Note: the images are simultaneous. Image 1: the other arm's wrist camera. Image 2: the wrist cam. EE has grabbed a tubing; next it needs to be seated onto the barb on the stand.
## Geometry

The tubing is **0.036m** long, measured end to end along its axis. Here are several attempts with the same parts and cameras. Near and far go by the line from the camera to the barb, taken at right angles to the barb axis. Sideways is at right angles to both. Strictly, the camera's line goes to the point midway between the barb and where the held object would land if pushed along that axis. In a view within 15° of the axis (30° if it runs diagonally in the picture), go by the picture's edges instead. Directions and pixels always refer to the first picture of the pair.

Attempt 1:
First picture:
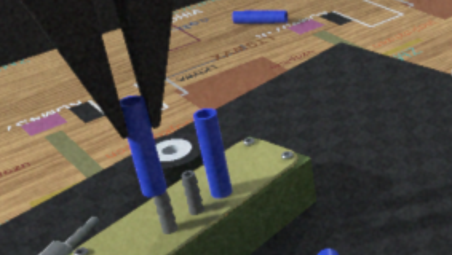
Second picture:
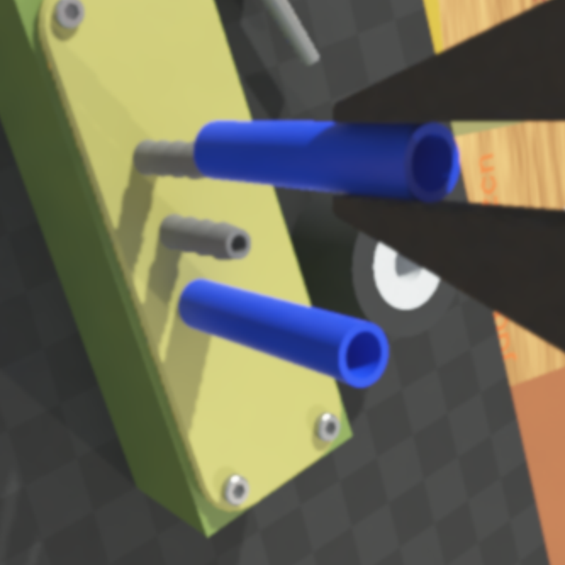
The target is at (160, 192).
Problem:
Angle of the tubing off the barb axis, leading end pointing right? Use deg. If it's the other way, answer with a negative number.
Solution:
0

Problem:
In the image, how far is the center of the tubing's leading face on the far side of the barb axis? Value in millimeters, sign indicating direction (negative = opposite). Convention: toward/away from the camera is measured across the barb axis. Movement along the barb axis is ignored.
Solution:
-1

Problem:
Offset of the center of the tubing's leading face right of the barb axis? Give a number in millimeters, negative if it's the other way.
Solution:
-2

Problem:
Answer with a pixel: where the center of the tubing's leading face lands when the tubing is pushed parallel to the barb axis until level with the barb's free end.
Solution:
(156, 195)

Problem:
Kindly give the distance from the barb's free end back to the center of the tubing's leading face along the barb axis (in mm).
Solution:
2 mm

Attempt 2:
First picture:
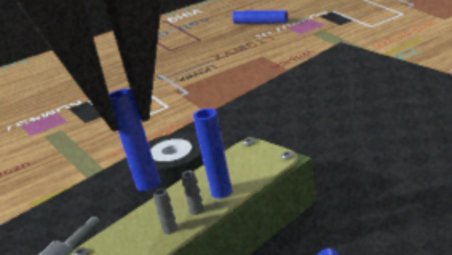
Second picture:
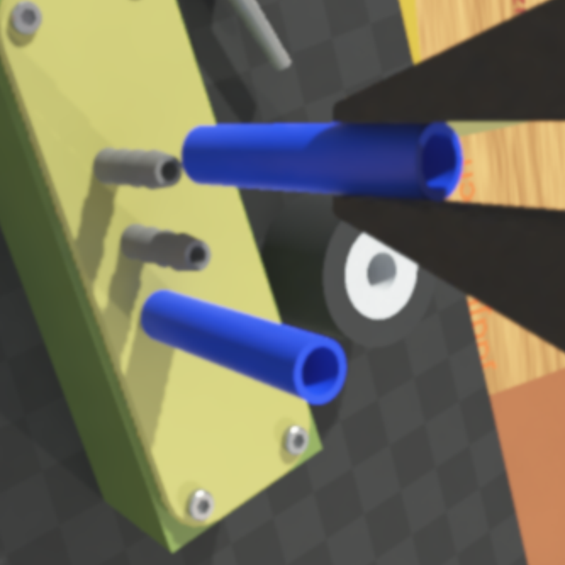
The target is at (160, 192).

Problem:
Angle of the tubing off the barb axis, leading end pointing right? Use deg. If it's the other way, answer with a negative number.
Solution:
2

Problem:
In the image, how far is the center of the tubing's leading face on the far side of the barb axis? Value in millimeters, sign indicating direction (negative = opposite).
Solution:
4

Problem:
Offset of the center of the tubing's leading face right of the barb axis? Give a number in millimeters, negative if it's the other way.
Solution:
-3

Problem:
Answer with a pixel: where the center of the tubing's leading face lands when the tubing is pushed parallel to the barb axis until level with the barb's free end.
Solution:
(150, 189)

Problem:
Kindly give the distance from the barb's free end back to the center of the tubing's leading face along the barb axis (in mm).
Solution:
2 mm
